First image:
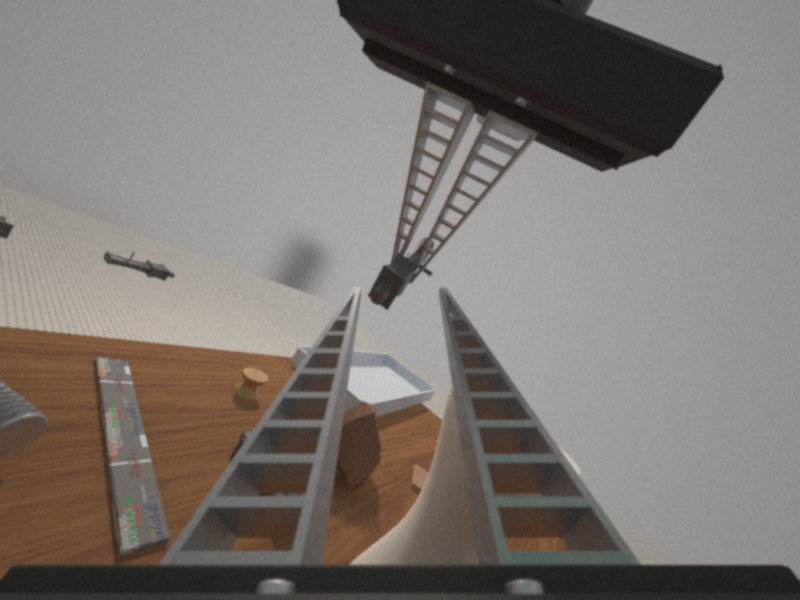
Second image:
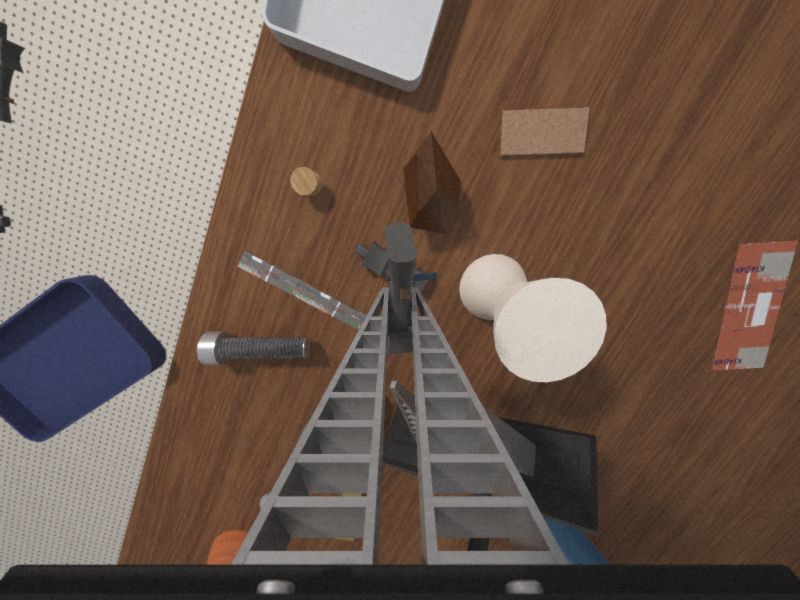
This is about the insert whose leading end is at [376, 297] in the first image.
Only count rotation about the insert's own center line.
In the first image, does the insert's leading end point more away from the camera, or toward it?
toward

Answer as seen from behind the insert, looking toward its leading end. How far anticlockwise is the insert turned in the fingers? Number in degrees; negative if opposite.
7

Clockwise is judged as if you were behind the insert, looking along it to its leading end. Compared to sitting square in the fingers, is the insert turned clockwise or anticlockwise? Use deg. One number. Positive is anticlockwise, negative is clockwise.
7

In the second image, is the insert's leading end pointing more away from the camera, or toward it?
away
